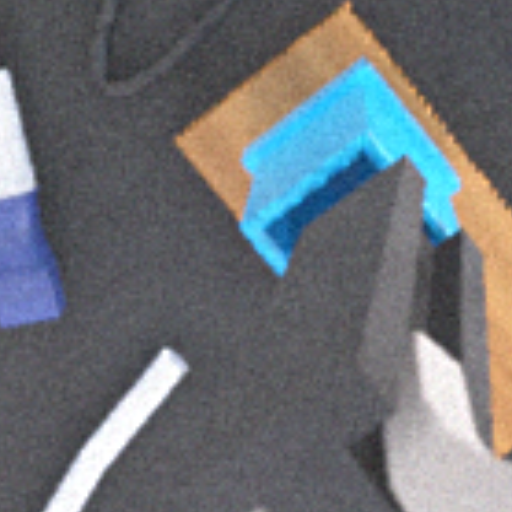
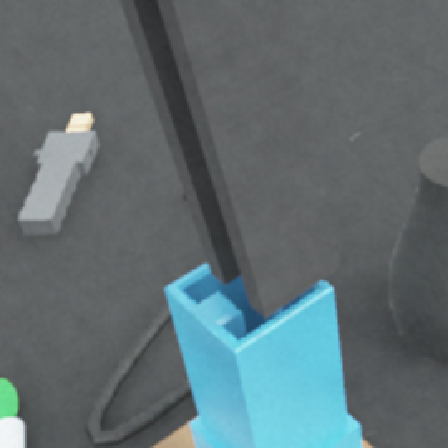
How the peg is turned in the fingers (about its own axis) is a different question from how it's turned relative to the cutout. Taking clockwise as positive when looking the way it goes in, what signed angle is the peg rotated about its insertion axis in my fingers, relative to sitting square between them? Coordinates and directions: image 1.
11°

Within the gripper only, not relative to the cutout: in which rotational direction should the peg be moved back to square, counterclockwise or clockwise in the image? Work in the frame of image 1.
Counterclockwise

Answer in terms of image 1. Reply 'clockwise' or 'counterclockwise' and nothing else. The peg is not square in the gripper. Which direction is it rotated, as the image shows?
clockwise

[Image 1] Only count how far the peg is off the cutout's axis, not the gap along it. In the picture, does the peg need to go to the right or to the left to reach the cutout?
It needs to go to the left.

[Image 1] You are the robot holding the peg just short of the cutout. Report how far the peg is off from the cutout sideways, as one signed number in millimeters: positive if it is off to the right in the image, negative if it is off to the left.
+5.7 mm

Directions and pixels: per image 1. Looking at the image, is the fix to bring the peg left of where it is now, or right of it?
The fix is to bring it left.

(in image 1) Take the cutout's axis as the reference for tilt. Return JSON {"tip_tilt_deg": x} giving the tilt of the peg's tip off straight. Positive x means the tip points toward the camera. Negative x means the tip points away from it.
{"tip_tilt_deg": -2}

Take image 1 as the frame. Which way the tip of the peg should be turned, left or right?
It should be turned to the left.
